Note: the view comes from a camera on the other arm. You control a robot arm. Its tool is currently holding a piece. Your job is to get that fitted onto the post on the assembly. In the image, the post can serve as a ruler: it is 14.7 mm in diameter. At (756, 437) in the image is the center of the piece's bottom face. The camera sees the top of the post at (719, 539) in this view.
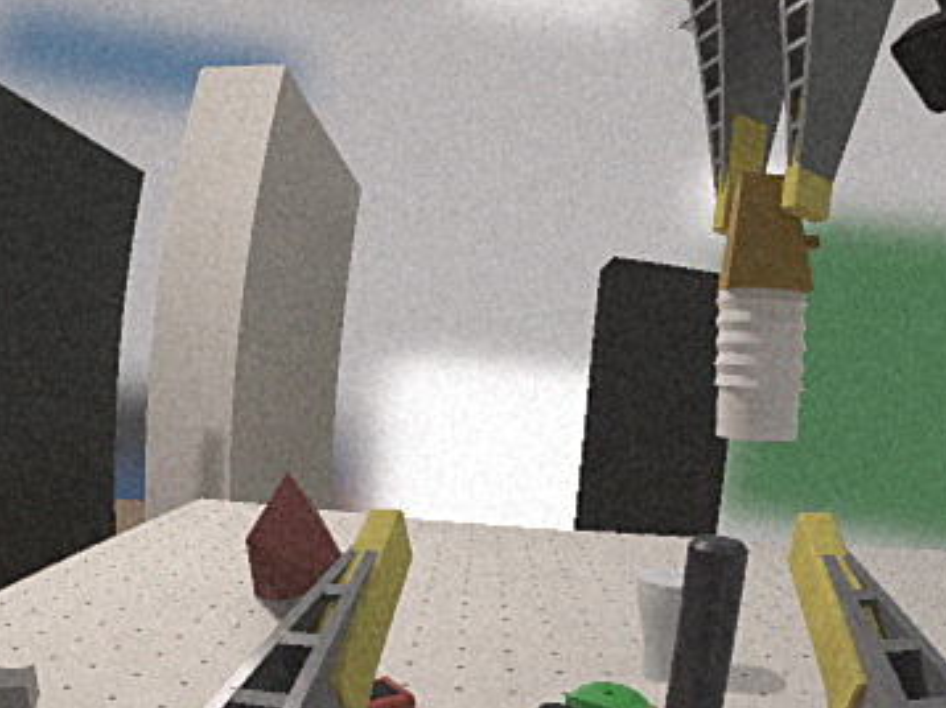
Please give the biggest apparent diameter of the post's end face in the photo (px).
47
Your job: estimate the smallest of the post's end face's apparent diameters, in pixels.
9
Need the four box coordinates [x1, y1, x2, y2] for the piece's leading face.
[716, 432, 796, 442]
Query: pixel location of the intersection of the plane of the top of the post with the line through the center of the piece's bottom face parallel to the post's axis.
(743, 539)
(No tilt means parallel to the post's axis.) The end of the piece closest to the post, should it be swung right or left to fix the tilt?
It should be swung left.
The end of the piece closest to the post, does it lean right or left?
It leans right.
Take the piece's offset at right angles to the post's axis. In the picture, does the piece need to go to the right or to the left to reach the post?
It needs to go to the left.
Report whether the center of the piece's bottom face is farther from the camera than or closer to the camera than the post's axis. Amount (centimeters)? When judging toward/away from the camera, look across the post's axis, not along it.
Hard to tell from this view: probably between 0.2 cm closer and 1.2 cm farther. I'd look again from closer, or from another side.
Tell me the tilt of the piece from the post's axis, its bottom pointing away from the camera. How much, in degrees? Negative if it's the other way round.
4
